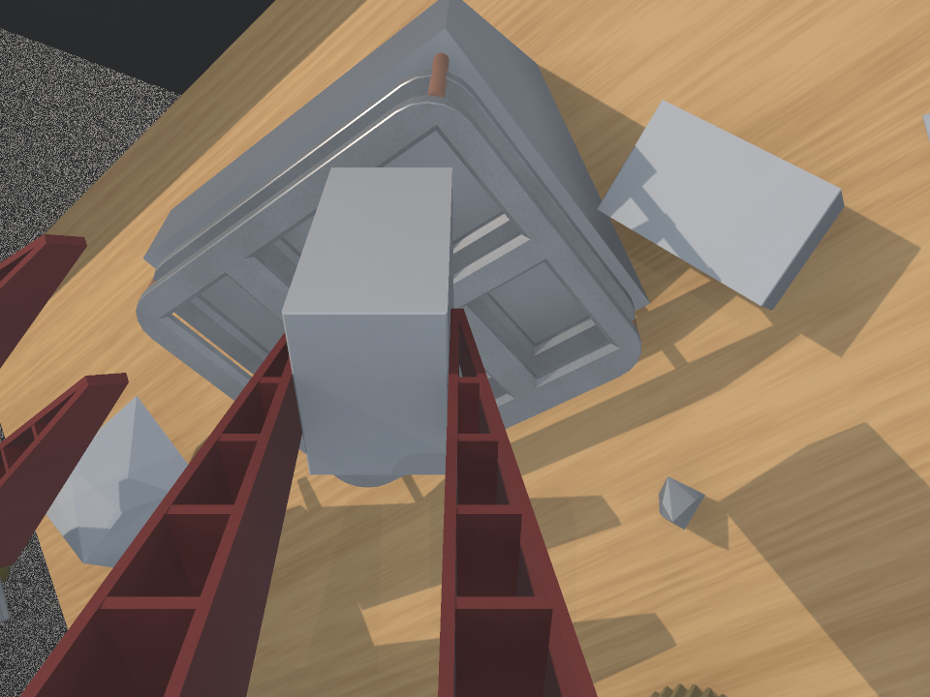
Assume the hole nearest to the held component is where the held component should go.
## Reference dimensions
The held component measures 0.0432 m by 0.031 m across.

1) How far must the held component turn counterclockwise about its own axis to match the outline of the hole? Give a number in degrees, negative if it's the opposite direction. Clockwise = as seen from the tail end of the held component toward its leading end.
37
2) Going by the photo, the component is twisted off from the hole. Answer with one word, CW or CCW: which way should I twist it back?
CCW
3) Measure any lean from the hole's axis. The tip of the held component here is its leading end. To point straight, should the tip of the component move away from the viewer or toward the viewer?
toward
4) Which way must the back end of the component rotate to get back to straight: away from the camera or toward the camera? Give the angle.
Away from the camera, 6°
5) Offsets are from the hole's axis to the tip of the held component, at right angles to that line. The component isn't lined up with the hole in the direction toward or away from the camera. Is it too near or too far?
Too near
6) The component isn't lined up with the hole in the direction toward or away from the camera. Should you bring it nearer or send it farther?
Farther
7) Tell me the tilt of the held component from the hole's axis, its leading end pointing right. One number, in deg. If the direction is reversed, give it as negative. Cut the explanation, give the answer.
-1
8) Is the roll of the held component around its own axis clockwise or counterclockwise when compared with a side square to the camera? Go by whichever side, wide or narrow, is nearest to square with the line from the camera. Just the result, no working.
Counterclockwise
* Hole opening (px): [439, 214]
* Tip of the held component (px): [396, 241]
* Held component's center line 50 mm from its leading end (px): [380, 350]
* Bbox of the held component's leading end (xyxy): [331, 166, 453, 307]
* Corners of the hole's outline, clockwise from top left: [353, 190], [435, 133], [521, 238], [442, 284]
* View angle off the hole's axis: 33 deg
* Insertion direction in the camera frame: [0.03, -0.68, 0.74]
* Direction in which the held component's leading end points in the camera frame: [0.00, -0.60, 0.80]
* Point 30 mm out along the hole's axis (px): [433, 273]
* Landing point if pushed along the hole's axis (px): [405, 186]
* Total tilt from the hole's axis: 6 deg
